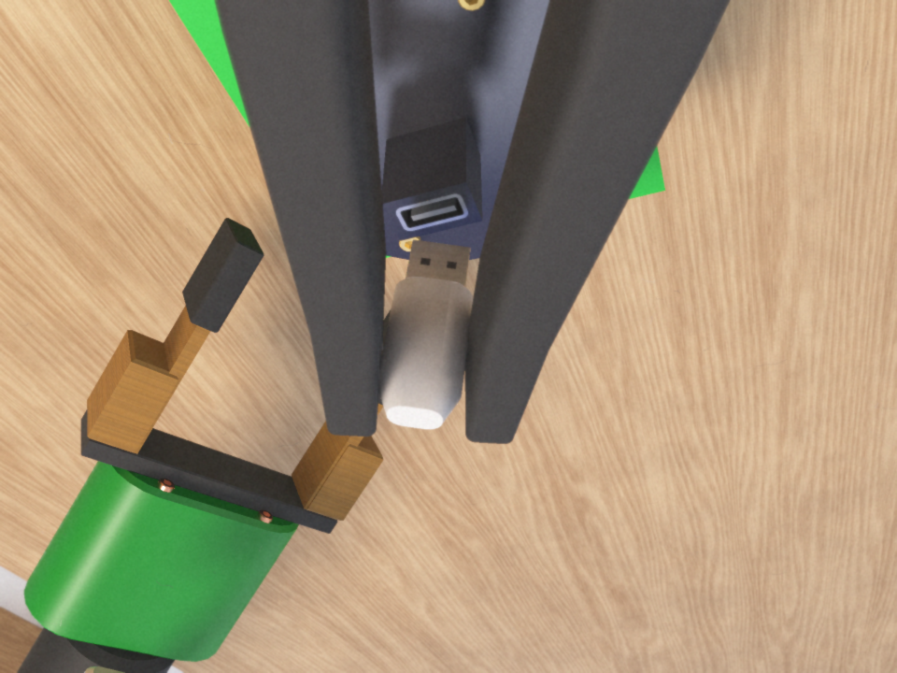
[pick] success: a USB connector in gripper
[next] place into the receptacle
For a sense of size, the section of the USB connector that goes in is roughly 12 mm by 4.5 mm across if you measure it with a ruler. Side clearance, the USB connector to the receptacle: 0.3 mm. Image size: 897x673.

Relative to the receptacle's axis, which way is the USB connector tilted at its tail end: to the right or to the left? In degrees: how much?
6° left

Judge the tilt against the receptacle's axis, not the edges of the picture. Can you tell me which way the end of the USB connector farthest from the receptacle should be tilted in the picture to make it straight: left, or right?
Right

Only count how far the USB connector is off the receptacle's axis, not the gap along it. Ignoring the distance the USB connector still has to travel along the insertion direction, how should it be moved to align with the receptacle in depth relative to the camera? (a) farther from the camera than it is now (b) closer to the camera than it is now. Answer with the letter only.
b

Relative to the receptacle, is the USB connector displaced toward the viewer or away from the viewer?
Away from the viewer

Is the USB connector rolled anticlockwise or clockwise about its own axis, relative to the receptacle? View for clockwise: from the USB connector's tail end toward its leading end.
Clockwise

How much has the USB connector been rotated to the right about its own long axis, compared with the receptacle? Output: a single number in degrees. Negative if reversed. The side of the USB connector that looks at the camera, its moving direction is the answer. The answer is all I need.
24

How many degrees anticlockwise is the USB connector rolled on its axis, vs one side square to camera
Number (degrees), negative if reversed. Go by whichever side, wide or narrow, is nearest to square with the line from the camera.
2

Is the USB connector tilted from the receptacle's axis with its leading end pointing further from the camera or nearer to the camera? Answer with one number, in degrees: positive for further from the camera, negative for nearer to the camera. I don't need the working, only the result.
-3

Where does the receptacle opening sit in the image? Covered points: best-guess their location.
(432, 212)

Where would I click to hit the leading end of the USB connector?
(440, 249)

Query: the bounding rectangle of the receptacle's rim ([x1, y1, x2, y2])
[399, 196, 464, 228]

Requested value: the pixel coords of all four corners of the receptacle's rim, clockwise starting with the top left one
(399, 211), (457, 196), (464, 214), (408, 228)

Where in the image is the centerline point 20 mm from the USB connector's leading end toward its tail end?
(428, 326)

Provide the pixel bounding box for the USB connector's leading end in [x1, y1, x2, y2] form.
[411, 238, 470, 261]

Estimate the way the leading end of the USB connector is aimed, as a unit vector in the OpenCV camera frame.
[0.12, -0.79, 0.60]

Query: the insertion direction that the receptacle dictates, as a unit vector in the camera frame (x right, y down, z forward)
[0.01, -0.77, 0.64]

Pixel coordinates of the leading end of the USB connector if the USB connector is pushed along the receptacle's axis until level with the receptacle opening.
(441, 226)

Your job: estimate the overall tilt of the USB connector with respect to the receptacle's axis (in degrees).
6
